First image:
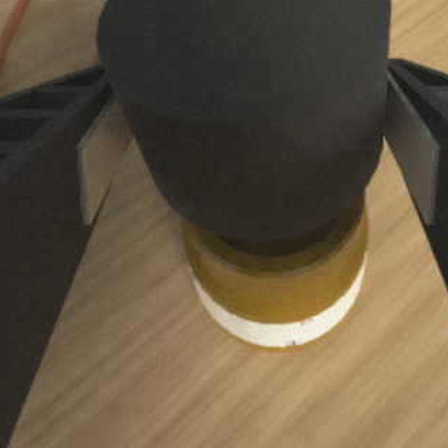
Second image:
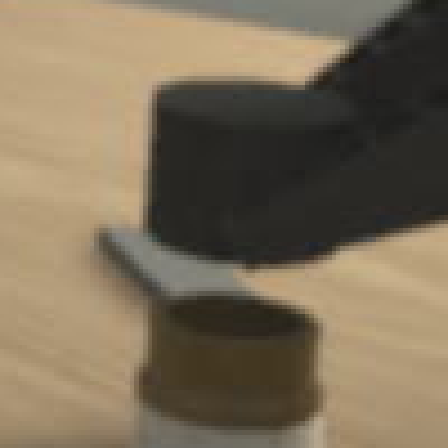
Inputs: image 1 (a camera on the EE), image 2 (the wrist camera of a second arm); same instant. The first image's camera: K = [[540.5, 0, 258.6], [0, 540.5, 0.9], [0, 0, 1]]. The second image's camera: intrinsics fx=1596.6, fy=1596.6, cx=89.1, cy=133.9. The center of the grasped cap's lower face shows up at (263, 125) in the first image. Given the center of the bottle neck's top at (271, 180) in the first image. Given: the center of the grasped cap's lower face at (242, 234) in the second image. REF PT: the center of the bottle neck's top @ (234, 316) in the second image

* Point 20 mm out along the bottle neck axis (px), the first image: (267, 120)
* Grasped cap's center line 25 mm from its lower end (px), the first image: (245, 25)
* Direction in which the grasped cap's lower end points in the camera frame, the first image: [0.11, 0.75, 0.65]
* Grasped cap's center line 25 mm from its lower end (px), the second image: (251, 121)
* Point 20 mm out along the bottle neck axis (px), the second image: (242, 227)
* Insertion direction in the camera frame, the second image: [-0.06, 0.98, 0.20]
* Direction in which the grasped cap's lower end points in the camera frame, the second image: [-0.06, 0.96, 0.26]
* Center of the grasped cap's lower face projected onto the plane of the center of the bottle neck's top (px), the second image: (235, 317)
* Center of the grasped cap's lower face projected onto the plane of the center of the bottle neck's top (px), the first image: (268, 180)
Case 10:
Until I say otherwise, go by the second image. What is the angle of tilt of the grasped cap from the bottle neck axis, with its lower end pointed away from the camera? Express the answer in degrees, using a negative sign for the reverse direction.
3
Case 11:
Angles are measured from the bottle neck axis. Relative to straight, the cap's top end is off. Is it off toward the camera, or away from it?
toward
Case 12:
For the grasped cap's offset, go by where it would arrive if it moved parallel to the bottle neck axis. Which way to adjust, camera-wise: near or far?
Far.
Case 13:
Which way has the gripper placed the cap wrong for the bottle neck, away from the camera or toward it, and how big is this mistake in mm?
Toward the camera, 0.8 mm.
